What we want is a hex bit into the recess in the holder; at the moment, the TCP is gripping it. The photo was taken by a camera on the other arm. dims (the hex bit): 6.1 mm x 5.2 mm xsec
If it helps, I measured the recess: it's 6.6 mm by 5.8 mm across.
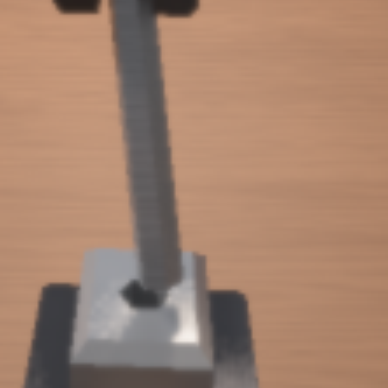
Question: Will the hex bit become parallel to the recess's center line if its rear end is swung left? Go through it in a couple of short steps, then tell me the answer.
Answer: Leading end at (160, 282)
30 mm back along its center line: (136, 44)
If it were straight, that would be at (167, 59)
The difference has a component of 31.8 px left
At about 8.26 px/mm, that's 31.8 / 8.26 = 3.8 mm
Its rear end leans asin(3.8 / 30) = 7° that way, so its leading end points right
Answer: No
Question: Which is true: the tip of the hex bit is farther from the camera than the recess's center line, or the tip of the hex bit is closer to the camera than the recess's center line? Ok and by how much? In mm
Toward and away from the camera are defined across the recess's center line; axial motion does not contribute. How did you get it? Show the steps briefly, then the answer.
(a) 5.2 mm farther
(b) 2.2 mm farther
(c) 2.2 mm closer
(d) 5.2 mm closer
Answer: Leading end at (160, 282), recess at (144, 294)
Gap along the axis ≈ 3.5 mm
Pushed straight in, it lands at (160, 306)
Its miss has a component of 11.6 px closer to the camera
Scale that way ≈ 5.3 px/mm
Offset = 11.6 / 5.3 = 2.2 mm
Answer: c
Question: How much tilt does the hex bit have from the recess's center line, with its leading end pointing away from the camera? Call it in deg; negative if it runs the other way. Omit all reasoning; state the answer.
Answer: -11
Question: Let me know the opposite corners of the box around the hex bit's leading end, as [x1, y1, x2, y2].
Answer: [138, 272, 183, 293]
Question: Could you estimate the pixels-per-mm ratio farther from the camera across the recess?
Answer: 5.2
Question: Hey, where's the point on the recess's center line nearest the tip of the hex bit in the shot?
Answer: (145, 270)
